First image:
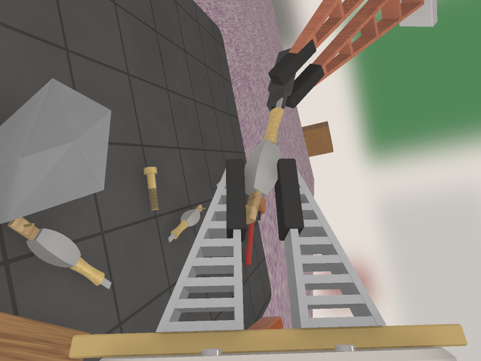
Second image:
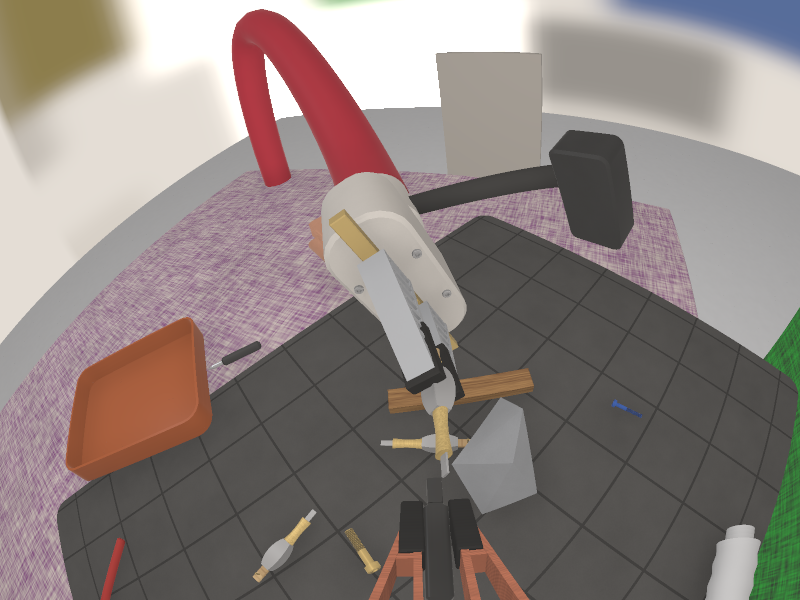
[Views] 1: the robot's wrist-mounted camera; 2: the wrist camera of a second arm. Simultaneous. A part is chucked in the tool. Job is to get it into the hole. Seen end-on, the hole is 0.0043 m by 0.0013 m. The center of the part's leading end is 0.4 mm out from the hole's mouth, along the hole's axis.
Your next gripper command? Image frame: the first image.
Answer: Turn the part 28° clockwise, as seen from its rear end. Shift the part 1.4 mm left and 5.4 mm farther from the camera. Then guide it straight in.

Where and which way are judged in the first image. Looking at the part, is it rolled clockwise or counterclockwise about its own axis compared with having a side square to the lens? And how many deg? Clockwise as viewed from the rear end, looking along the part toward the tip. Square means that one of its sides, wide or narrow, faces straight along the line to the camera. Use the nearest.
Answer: Can't tell exactly from this view: probably between 47° clockwise and 7° clockwise. I'd look again from closer, or from another side.

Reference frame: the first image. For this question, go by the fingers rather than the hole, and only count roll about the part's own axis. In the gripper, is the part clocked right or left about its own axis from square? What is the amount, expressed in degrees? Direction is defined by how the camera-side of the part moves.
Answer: Can't tell exactly from this view: somewhere between 26° right and 56° right. I'd look again from closer, or from another side.

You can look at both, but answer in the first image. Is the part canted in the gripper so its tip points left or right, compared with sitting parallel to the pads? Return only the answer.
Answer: Right
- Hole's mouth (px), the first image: (275, 107)
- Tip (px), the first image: (280, 99)
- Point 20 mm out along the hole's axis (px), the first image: (267, 138)
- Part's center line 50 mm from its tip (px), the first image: (256, 189)
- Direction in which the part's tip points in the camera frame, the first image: [0.24, -0.81, 0.53]
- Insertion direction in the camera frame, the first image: [0.24, -0.81, 0.53]
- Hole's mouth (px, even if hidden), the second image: (433, 482)
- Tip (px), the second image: (445, 475)
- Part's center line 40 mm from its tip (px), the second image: (438, 390)
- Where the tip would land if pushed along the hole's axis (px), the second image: (445, 476)
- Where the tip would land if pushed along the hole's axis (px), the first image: (280, 99)
